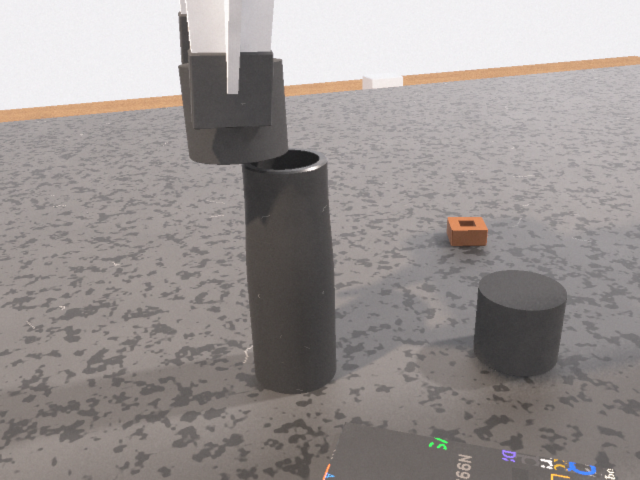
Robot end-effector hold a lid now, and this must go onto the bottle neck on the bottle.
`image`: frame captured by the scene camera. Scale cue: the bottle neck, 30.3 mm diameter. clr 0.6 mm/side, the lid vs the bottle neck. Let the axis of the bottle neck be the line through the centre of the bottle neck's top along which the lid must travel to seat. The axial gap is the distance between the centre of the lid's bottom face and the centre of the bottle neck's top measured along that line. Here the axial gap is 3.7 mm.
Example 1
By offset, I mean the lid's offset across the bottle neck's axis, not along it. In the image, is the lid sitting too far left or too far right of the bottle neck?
Left

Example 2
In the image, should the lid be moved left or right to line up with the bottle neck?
Right

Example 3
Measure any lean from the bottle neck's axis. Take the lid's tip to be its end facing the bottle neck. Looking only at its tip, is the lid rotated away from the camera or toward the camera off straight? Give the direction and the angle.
Toward the camera, 3°

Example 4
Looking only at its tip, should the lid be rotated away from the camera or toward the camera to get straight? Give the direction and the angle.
Away from the camera, 3°

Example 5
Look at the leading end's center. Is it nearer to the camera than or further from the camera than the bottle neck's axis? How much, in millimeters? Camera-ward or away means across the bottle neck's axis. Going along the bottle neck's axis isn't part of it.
2.0 mm nearer

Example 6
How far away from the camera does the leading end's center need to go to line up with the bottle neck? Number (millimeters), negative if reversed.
+2.0

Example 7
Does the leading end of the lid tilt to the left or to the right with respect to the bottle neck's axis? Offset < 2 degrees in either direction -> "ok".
ok

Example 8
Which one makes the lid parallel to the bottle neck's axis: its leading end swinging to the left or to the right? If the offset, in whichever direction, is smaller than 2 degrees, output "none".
none
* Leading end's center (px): (239, 153)
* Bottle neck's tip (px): (284, 159)
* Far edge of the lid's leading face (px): (240, 143)
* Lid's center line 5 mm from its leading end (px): (237, 138)
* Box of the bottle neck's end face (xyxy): [243, 148, 325, 171]
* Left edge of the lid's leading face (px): (189, 156)
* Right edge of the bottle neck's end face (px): (325, 156)
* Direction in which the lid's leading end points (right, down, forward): [0.05, 0.93, 0.35]
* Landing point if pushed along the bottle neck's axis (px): (240, 163)
